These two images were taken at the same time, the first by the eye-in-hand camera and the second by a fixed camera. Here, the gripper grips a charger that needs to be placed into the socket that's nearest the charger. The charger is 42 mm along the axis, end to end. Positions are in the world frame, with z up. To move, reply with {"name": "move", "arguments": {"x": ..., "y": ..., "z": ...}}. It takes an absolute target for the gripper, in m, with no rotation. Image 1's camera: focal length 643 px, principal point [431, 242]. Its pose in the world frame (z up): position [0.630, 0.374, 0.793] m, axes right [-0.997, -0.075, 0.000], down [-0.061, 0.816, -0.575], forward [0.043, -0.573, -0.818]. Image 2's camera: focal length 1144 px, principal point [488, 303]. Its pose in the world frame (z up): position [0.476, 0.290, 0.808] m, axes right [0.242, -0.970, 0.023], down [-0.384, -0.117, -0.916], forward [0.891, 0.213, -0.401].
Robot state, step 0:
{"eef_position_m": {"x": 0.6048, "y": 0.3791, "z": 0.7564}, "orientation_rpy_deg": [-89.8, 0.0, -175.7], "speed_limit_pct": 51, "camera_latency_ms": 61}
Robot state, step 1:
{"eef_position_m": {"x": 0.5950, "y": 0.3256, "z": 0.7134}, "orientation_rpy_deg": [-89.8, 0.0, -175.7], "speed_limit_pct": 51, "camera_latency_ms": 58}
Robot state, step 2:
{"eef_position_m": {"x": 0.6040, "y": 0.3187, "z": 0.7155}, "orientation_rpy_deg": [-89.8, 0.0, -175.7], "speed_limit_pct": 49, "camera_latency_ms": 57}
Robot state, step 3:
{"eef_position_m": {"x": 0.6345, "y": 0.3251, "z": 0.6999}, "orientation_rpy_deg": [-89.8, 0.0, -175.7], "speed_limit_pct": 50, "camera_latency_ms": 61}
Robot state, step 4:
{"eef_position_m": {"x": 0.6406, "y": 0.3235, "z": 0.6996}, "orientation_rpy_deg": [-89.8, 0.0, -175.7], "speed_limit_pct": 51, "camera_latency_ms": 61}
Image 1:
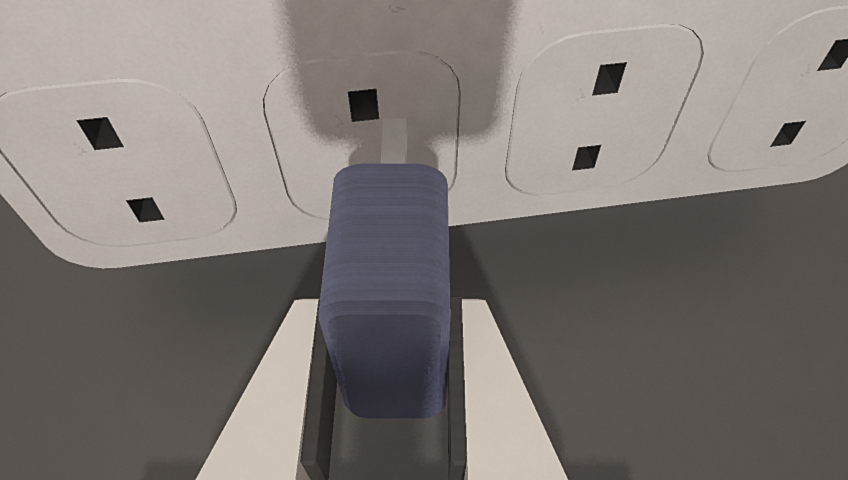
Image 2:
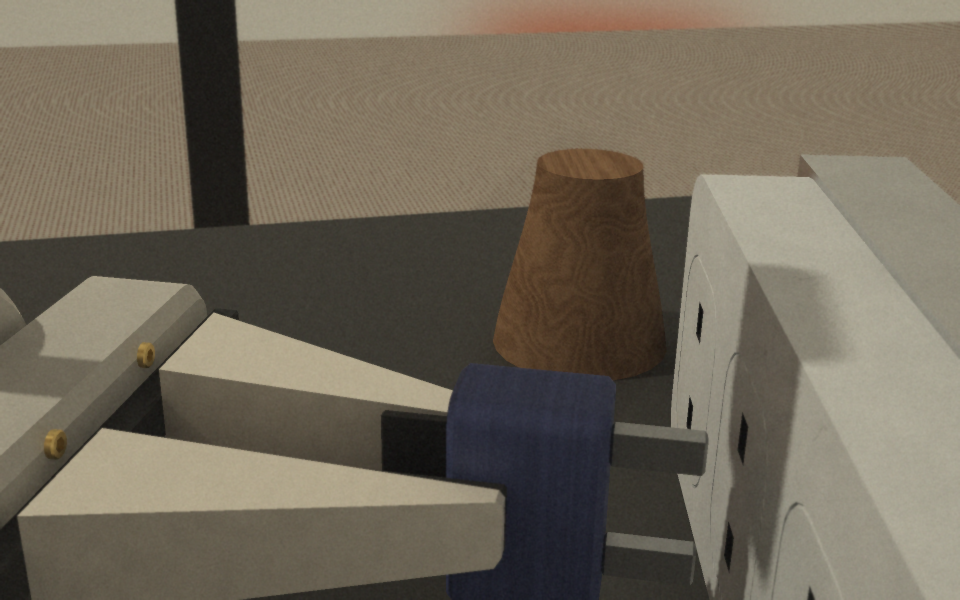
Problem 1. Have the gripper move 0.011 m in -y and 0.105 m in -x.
{"name": "move", "arguments": {"x": 0.5356, "y": 0.3125, "z": 0.6996}}
